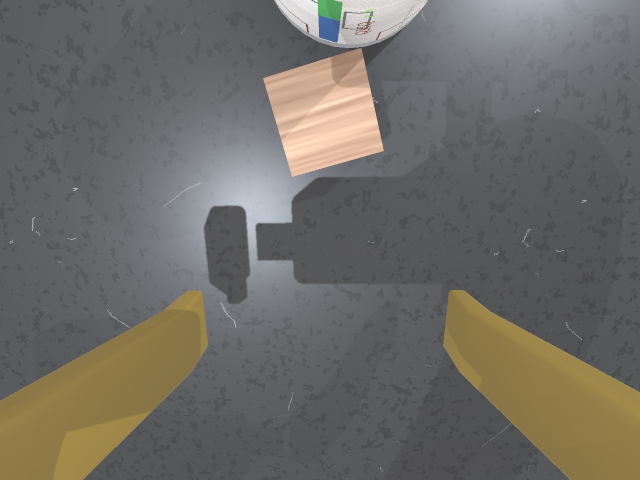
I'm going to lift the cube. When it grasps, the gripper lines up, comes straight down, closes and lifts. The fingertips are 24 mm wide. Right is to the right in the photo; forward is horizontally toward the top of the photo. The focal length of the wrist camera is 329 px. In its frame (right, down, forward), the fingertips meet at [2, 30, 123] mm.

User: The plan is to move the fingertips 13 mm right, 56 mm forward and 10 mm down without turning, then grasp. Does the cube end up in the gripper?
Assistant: Yes.
